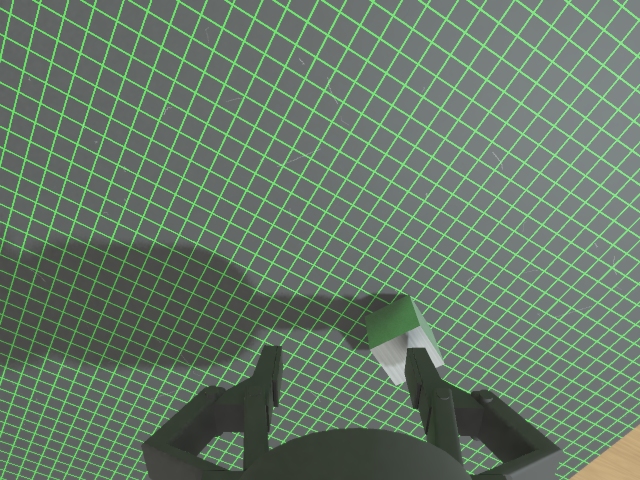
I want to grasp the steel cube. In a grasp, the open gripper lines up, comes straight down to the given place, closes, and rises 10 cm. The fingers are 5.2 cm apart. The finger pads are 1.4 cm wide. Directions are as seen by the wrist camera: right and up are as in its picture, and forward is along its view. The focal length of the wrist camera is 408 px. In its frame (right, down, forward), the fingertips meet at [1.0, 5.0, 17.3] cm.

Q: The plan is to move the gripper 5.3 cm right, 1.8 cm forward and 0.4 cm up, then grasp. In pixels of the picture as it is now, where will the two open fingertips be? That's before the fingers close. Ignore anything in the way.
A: [398, 338] and [510, 339]

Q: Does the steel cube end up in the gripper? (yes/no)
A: no

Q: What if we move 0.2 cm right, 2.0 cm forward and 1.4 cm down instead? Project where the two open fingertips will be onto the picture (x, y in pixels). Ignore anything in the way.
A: [290, 376] and [400, 377]

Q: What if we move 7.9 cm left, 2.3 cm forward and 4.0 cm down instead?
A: [121, 427] and [229, 429]

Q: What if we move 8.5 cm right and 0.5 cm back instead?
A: [487, 362] and [615, 363]

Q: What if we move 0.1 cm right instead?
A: [284, 358] and [407, 360]
